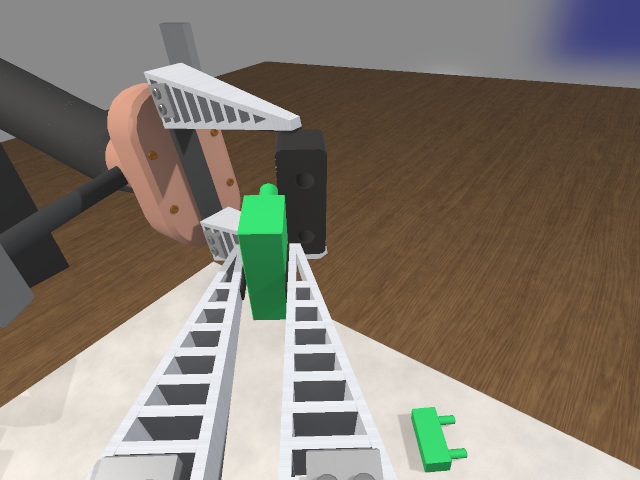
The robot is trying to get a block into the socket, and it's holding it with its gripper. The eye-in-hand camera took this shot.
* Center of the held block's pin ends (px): [271, 218]
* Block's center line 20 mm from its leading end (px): [268, 250]
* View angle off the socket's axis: 35.2°
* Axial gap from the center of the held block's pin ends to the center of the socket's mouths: 2.1 mm
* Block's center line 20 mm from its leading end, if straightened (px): [270, 248]
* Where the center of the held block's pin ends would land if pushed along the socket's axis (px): [272, 215]

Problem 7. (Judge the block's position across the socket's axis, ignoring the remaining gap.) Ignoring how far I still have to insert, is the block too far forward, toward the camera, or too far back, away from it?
It's too far back.

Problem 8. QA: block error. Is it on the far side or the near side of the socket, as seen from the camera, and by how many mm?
Far side, 2.7 mm

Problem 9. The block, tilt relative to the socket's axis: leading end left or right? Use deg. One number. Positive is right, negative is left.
1.5

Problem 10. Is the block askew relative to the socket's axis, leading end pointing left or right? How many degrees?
1.5° right

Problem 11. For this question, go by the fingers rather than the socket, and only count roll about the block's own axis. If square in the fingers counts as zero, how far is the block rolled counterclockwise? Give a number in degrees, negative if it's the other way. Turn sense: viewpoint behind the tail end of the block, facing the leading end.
0.0

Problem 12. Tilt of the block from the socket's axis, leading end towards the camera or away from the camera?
Towards

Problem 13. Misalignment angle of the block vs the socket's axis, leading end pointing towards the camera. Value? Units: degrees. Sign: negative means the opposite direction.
3.7

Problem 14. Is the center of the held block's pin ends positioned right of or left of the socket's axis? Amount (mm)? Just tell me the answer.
14.4 mm left

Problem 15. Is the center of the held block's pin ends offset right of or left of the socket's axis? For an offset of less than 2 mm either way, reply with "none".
Left
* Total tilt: 4.0°
